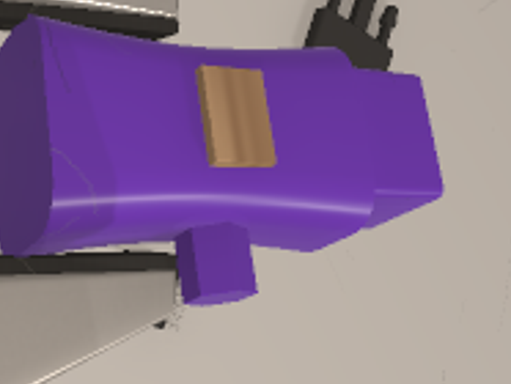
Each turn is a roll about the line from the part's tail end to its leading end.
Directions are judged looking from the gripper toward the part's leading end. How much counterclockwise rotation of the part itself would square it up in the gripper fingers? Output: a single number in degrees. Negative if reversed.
-16

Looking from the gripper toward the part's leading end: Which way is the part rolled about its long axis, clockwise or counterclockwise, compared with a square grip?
counterclockwise

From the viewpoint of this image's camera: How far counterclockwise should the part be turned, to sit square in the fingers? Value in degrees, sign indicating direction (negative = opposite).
-16
